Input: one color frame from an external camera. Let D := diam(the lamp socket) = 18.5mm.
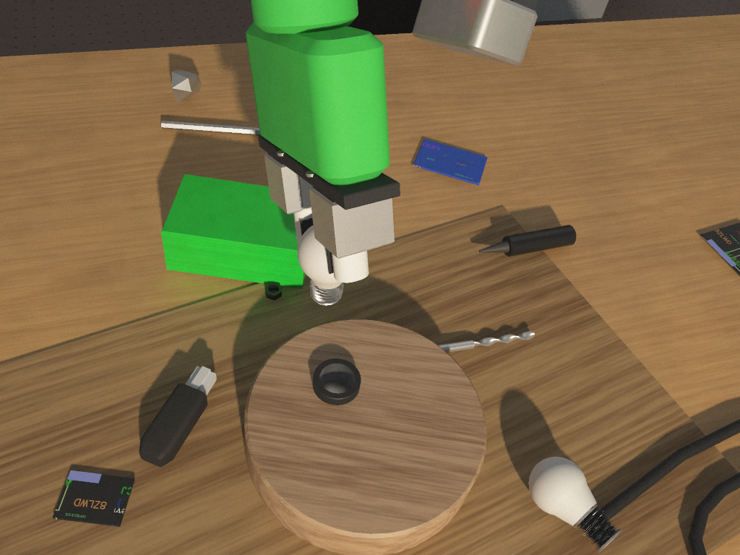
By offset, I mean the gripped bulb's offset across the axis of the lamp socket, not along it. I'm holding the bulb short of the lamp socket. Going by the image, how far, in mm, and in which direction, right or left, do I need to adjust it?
11.7 mm, right
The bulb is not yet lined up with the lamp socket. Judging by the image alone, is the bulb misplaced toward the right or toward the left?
Toward the left
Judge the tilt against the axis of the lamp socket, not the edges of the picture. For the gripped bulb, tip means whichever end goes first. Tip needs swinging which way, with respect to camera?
Toward the camera.
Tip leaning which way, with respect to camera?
Away from the camera.
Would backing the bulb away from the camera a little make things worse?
Yes
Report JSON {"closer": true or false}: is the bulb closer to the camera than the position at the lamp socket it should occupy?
{"closer": false}
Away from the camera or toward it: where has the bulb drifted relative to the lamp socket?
Away from it
